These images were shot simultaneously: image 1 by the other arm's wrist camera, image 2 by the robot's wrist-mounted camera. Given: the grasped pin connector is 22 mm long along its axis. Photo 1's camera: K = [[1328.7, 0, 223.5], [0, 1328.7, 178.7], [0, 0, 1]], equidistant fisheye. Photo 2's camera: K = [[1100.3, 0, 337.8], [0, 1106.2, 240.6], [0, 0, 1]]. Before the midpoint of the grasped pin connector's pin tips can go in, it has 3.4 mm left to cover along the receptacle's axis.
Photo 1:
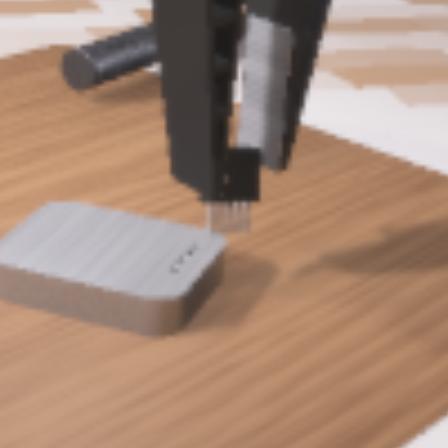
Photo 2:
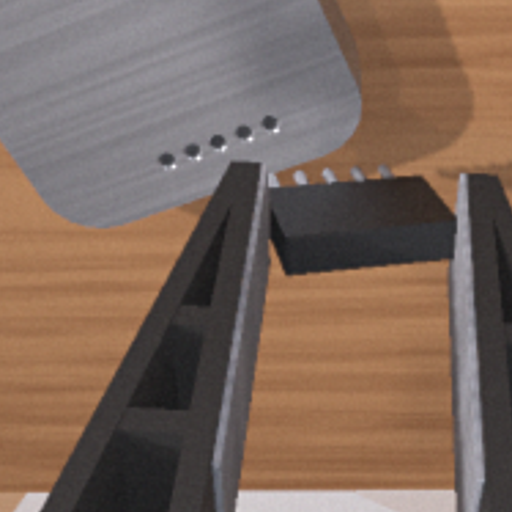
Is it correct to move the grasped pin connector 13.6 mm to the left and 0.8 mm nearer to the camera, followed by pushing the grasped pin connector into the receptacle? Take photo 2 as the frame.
No. Swing the grasped pin connector's tail end 11 degrees to the left and 15 degrees further from the camera, pivoting on its leading end. Twist it 24 degrees anticlockwise, as seen from its tail end. Then make that move, and slide it straight in.
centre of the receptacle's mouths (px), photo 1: (185, 257)
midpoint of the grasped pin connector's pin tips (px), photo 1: (228, 233)
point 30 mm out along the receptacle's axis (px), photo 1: (192, 145)
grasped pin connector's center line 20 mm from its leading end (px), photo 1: (231, 155)
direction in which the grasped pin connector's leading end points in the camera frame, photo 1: [-0.04, 1.00, 0.06]
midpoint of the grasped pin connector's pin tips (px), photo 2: (327, 173)
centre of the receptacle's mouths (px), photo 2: (218, 142)
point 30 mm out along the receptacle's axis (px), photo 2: (192, 307)
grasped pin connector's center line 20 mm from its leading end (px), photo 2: (368, 240)
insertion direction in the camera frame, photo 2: [0.00, -0.62, 0.78]
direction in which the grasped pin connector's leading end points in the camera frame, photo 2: [-0.22, -0.40, 0.89]
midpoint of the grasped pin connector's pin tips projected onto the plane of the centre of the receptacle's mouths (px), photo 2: (327, 157)
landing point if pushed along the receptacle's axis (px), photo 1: (227, 245)
